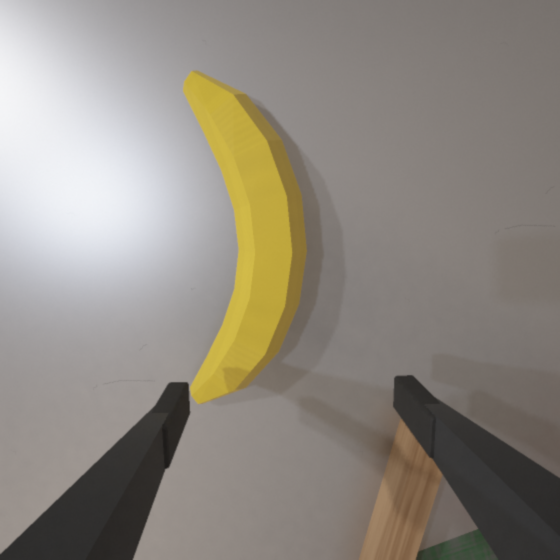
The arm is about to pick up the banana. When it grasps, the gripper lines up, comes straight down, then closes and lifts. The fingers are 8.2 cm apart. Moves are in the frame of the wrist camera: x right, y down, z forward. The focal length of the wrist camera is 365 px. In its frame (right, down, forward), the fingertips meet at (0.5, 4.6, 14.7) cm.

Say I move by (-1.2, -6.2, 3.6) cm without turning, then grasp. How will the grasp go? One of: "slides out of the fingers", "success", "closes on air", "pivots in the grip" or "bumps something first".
success

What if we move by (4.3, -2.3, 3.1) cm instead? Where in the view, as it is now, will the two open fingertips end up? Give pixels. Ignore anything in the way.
(295, 329) and (461, 325)

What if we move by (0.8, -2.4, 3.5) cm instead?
(224, 326) and (388, 322)
